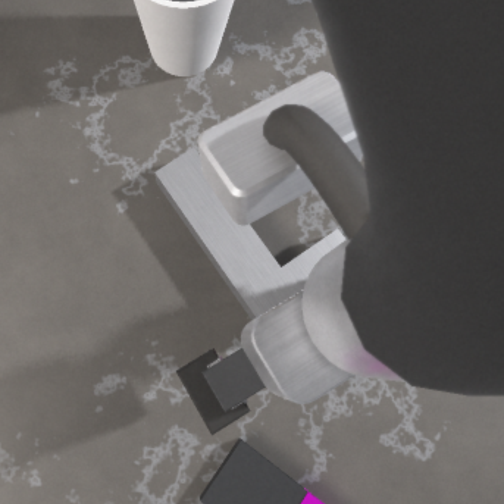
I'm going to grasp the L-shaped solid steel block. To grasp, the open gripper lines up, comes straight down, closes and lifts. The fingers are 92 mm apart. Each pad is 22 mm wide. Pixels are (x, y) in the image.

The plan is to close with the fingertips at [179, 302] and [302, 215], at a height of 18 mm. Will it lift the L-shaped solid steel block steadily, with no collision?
Yes.
